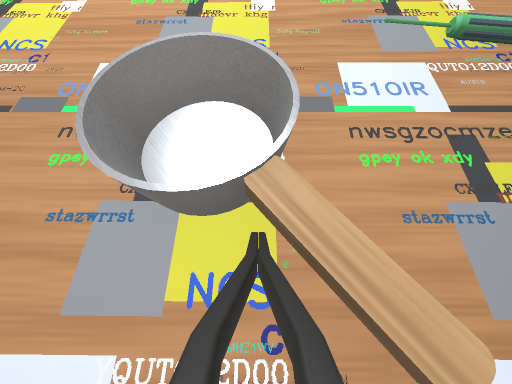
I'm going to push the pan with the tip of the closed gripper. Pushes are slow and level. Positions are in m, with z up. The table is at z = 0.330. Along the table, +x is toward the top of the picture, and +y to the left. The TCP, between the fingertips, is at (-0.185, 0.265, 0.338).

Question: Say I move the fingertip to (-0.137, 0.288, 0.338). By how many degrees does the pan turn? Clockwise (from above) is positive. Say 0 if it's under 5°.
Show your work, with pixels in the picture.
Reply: The push goes from (258, 242) to (224, 171).
In the picture, it goes mostly up.
The center of mass is at (210, 140). Projected to the push's height, it's at (213, 151).
The push's line passes through the center of mass.
Pushing up, through the center of mass, slides it with almost no turn.
Answer: 0

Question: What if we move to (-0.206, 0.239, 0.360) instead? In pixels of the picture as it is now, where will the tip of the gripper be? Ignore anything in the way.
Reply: (316, 279)
